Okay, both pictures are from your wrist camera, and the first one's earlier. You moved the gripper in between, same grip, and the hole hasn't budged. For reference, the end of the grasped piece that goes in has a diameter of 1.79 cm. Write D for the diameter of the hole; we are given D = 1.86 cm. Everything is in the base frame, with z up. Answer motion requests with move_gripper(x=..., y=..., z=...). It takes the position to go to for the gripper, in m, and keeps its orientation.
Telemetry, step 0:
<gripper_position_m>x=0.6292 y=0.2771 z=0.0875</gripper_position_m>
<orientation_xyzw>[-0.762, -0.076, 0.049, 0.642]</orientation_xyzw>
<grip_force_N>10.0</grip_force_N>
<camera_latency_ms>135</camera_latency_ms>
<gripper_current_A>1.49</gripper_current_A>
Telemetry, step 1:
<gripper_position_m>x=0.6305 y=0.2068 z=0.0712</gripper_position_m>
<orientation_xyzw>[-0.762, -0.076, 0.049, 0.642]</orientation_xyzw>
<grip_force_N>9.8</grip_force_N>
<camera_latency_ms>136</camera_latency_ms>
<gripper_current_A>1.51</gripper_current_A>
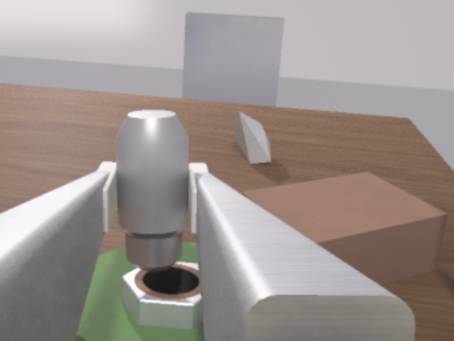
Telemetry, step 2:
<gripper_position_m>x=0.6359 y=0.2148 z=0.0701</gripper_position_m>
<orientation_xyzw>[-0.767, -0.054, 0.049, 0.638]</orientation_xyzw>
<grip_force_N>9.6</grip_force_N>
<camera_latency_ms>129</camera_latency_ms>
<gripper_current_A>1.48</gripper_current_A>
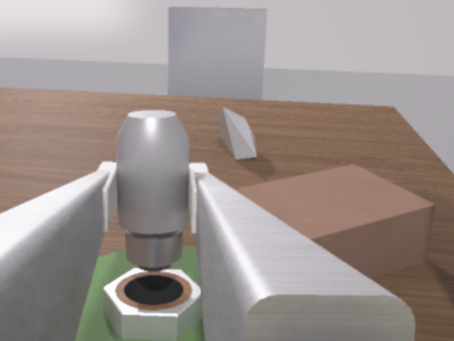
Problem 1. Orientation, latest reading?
[-0.767, -0.054, 0.049, 0.638]
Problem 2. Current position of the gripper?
x=0.6359 y=0.2148 z=0.0701
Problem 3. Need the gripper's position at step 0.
x=0.6292 y=0.2771 z=0.0875
